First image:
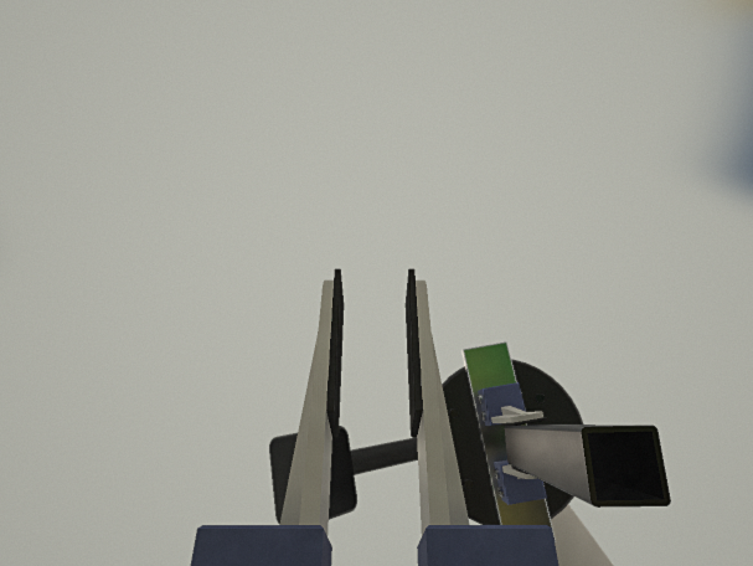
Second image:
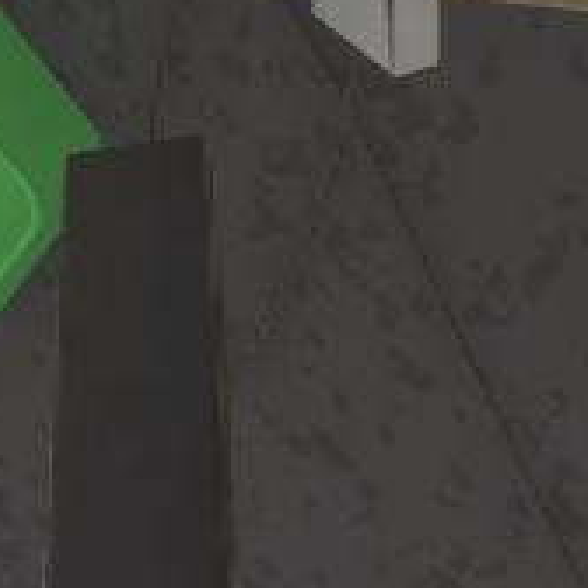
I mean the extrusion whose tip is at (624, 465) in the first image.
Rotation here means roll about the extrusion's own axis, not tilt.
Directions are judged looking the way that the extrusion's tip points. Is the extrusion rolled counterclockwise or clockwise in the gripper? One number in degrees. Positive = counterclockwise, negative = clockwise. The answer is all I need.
+8
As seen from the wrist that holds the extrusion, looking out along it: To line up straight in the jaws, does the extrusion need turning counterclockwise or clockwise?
Clockwise
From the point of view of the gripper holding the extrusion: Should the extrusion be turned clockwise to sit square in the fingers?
Yes
